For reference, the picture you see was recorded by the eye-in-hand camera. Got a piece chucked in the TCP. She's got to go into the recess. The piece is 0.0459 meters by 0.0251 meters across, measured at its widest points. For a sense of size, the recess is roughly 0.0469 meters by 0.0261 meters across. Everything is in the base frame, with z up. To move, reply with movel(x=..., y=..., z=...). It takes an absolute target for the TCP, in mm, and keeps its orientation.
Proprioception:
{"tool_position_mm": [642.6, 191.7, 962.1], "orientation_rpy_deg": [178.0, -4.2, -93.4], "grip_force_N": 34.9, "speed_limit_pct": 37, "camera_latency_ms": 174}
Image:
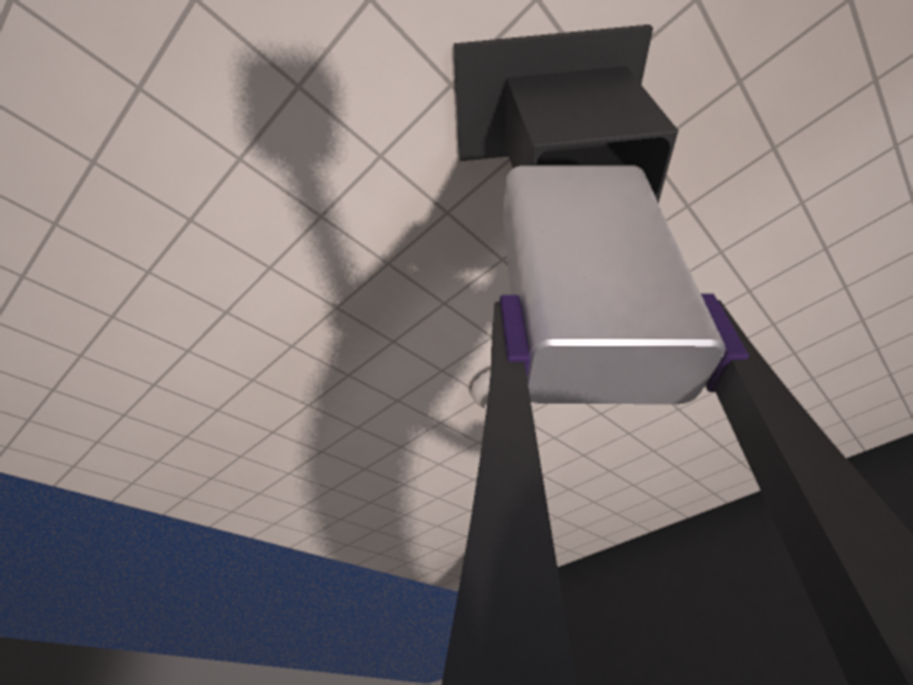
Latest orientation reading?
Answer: [178.0, -4.2, -93.4]
